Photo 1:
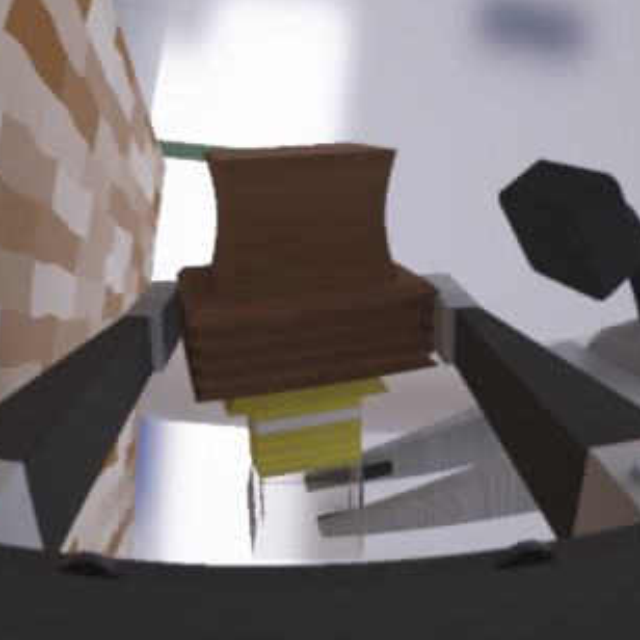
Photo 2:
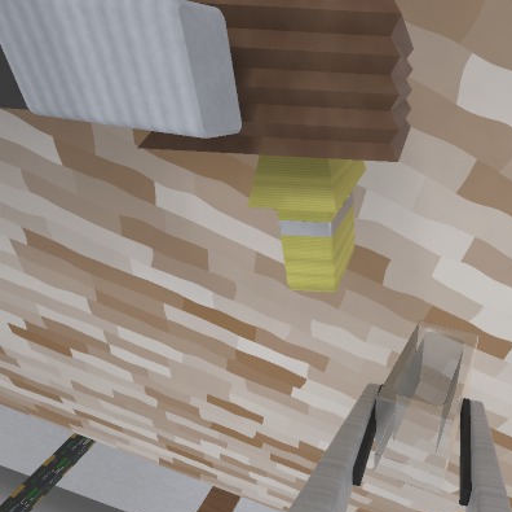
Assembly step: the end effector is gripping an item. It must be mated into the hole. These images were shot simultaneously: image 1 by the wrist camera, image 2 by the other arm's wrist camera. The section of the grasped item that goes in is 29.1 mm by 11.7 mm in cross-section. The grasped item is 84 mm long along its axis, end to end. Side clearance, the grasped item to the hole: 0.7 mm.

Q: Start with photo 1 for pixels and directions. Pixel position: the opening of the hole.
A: (305, 470)

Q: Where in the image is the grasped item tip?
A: (305, 460)

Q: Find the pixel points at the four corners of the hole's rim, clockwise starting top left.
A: (261, 460), (349, 460), (351, 479), (258, 480)

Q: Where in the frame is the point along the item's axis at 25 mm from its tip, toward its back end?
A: (302, 379)

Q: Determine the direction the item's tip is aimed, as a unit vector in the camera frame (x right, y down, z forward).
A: [0.04, 0.99, 0.14]

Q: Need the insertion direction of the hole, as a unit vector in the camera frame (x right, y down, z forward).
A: [0.02, 0.99, 0.11]

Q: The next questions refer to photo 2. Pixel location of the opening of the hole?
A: (434, 361)

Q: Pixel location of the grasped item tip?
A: (325, 266)

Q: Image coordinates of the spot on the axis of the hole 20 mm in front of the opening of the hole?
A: (441, 302)

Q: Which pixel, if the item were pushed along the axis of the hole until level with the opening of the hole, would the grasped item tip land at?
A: (330, 336)

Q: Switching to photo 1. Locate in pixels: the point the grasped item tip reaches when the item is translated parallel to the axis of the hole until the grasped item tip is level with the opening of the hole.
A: (307, 527)

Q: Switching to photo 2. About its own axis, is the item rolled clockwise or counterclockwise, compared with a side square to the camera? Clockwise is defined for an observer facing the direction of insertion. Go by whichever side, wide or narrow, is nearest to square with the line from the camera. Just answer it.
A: clockwise

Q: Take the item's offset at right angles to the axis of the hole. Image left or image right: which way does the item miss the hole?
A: Image left

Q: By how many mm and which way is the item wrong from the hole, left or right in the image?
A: 31.1 mm left

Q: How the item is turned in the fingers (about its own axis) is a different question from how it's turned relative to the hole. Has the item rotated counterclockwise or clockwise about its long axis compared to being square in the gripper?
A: counterclockwise

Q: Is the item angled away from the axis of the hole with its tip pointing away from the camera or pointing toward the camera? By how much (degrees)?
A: 1° toward

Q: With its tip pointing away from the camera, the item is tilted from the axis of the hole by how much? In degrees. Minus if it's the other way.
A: -1

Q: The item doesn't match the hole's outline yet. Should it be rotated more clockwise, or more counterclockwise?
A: It should be rotated more clockwise.

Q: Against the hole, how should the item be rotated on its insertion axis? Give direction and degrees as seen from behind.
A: Clockwise 16°

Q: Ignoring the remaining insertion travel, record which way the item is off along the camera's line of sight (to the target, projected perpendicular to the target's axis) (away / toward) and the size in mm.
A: Away, 10.6 mm

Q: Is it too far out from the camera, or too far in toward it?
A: Too far out from the camera, 10.6 mm.

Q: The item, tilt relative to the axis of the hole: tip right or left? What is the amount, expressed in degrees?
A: 1° right

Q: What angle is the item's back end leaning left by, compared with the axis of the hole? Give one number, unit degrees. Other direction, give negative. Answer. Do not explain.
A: +1
